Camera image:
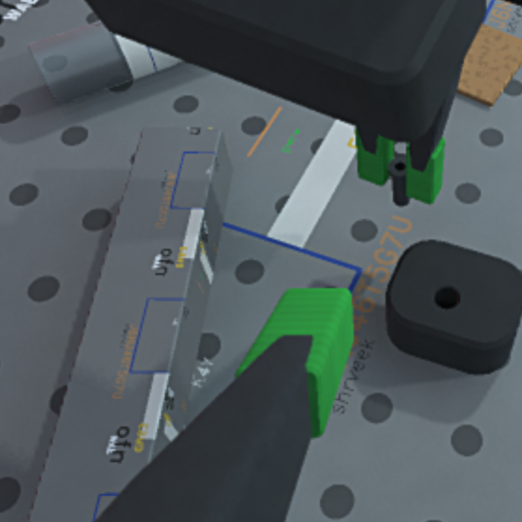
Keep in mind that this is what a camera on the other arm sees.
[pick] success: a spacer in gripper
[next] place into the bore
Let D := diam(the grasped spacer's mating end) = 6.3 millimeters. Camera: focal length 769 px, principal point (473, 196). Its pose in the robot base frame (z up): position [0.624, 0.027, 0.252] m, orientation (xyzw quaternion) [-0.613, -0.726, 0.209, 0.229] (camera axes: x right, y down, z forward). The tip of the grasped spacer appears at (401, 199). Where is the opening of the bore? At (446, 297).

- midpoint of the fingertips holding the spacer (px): (399, 181)
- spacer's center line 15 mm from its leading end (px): (400, 174)
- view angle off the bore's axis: 28 degrees
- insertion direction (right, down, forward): [-0.08, 0.58, 0.81]
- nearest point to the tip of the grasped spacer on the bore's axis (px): (446, 295)
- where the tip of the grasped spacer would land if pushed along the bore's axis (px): (401, 201)

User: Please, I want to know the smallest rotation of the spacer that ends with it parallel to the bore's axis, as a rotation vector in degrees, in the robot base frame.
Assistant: [-1, -1, 0]

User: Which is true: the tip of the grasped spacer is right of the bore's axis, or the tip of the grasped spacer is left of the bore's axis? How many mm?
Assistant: left, 17.1 mm

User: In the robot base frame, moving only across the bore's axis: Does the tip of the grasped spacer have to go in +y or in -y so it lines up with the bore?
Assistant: +y

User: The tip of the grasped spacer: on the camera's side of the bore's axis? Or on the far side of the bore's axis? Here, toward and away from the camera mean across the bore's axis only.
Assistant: far side

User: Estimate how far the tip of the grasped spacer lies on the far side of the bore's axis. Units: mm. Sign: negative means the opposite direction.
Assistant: +38.4
